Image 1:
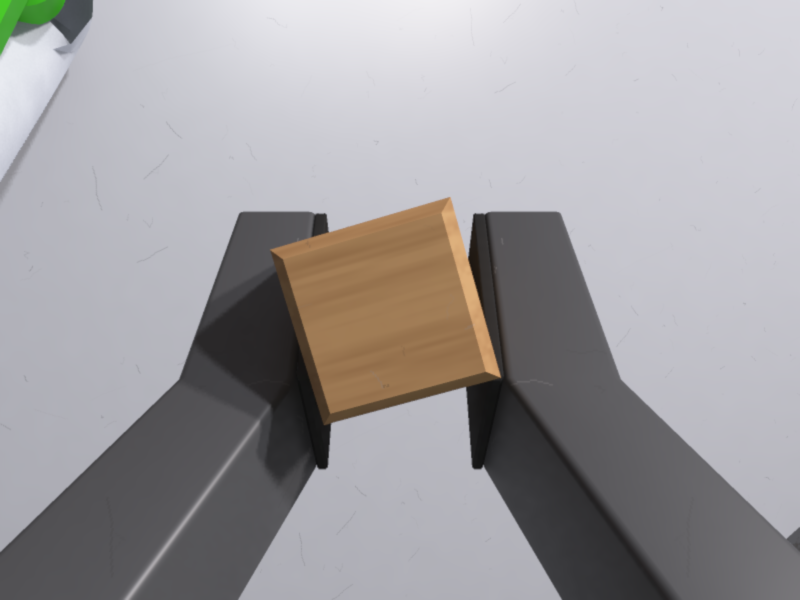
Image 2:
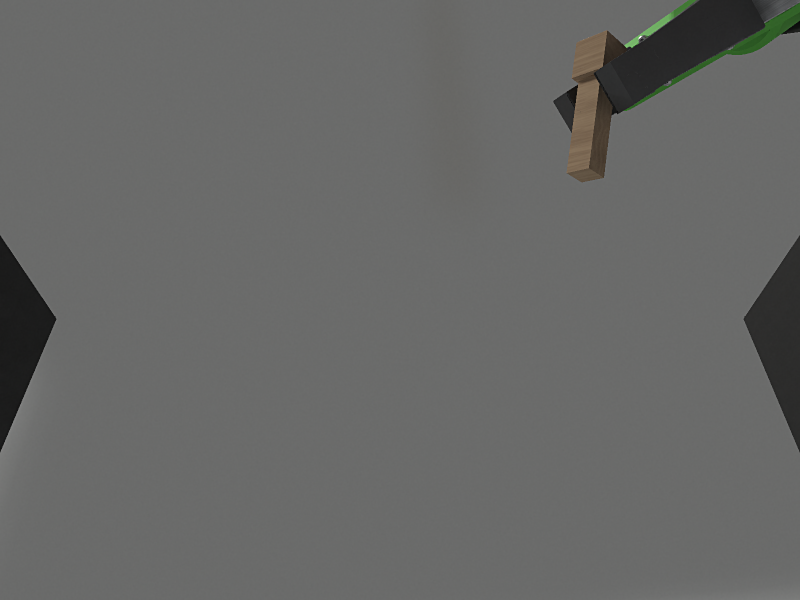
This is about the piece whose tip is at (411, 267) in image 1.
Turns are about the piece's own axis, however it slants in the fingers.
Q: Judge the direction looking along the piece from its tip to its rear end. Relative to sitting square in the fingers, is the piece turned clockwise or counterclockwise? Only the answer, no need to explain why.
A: clockwise

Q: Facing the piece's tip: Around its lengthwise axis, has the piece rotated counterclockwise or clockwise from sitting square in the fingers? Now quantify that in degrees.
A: 16.1 degrees clockwise

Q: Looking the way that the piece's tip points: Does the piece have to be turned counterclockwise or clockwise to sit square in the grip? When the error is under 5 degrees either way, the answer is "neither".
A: clockwise

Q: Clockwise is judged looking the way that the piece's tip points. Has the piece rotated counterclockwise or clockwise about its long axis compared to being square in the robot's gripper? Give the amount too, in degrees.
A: 16.1 degrees counterclockwise
